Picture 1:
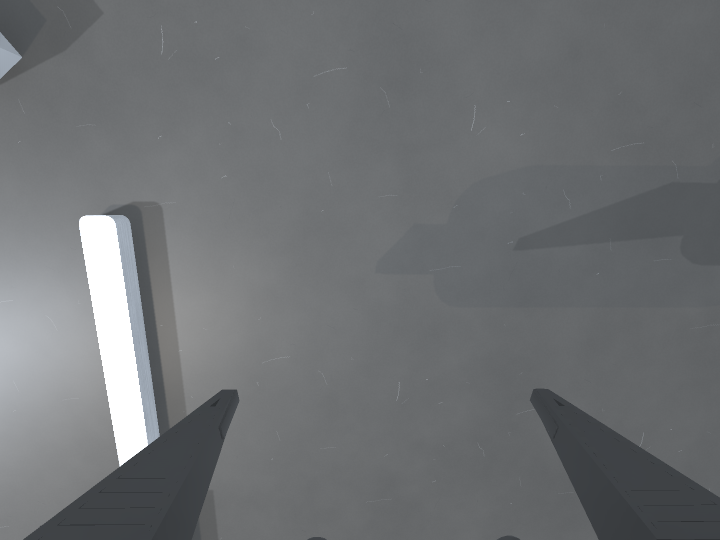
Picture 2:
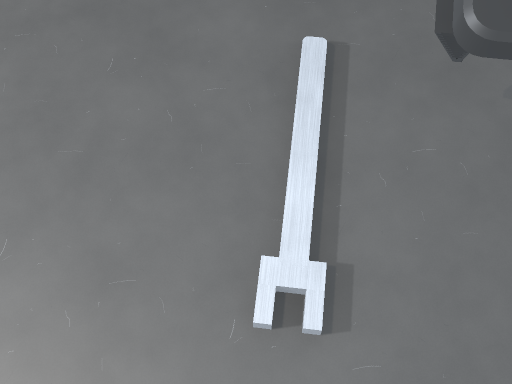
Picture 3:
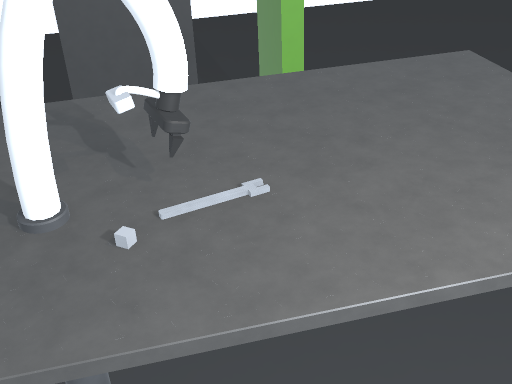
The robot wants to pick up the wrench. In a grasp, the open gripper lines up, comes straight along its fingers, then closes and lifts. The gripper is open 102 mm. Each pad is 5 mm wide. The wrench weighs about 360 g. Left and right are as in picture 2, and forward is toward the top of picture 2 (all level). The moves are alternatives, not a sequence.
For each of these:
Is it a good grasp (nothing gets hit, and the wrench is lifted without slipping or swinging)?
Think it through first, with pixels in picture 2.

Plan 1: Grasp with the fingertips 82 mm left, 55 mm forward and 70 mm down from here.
Open fingertips: (310, 61) and (450, 74)
Their height above the table: 0 mm
Way in: a finger hits the wrench at (310, 57).
Answer: No

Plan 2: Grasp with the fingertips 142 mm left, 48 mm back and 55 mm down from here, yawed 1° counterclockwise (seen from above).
Open fingertips: (224, 175) and (385, 189)
Their height above the table: 15 mm
Way in: clear.
Between the pads: nothing. They close 4 mm short of it.
Answer: No

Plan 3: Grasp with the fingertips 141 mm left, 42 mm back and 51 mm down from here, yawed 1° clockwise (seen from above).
Open fingertips: (225, 162) and (386, 181)
Their height above the table: 19 mm
Way in: clear.
Between the pads: nothing. They close 8 mm short of it.
Answer: No
